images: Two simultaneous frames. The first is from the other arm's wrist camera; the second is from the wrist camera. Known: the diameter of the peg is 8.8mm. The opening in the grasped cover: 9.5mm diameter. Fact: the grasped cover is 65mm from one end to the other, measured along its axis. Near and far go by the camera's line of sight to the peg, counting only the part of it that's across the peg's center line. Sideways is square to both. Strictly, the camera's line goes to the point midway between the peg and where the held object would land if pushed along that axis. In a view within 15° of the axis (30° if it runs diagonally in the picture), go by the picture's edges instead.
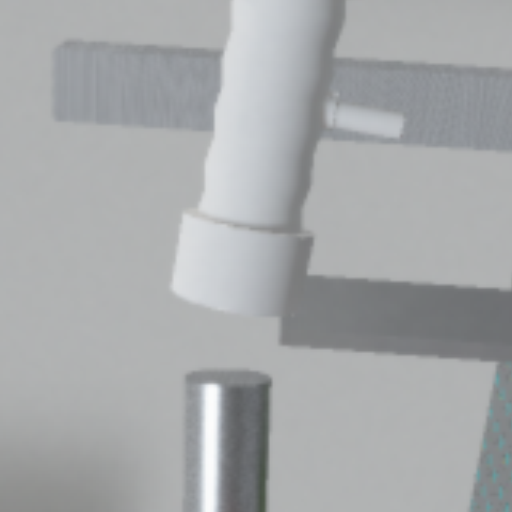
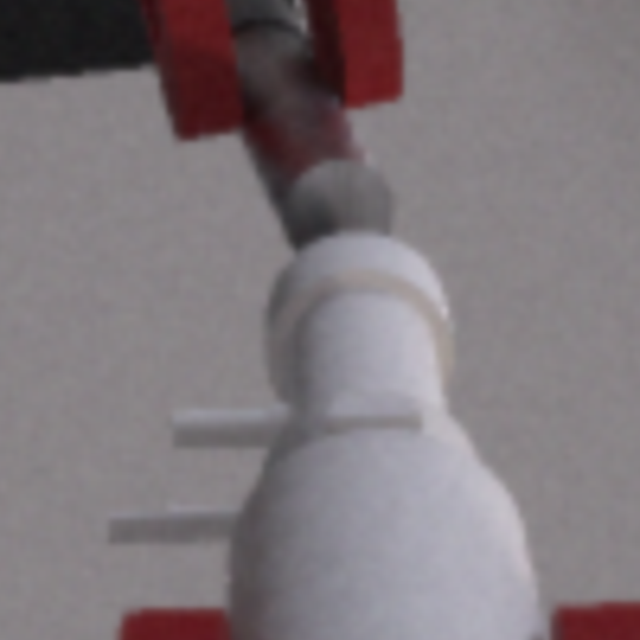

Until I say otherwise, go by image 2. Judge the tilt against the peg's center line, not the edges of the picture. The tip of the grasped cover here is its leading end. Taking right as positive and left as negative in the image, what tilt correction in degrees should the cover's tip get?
-8°
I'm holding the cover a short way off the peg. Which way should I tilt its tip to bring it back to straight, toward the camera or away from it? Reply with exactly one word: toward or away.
toward
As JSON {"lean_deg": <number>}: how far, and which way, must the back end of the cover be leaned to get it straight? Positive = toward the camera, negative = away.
{"lean_deg": -6}
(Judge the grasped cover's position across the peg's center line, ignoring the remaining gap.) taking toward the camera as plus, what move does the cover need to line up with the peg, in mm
+4.9 mm
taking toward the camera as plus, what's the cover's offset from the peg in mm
-4.9 mm
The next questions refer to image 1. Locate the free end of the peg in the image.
(227, 377)
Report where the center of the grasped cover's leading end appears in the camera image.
(234, 300)
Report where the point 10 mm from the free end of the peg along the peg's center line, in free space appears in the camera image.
(230, 276)
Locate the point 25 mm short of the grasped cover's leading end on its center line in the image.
(282, 42)
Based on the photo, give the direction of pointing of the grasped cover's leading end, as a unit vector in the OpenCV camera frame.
[-0.17, 0.92, 0.36]
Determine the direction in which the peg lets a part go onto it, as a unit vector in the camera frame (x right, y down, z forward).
[-0.01, 0.95, 0.31]
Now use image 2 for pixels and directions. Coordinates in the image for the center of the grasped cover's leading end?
(356, 316)
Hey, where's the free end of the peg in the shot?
(339, 215)
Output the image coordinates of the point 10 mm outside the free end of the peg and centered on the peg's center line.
(364, 264)
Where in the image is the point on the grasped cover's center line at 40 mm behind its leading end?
(377, 565)
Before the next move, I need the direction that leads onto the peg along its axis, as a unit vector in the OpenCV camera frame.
[-0.19, -0.47, 0.86]
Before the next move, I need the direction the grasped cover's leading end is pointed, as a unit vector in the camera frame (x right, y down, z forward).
[-0.02, -0.44, 0.90]
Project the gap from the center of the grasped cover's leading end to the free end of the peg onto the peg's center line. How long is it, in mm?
6.9 mm
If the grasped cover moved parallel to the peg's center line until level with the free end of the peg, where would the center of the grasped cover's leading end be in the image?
(339, 281)
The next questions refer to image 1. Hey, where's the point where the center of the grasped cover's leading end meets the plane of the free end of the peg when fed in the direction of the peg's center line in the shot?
(233, 367)
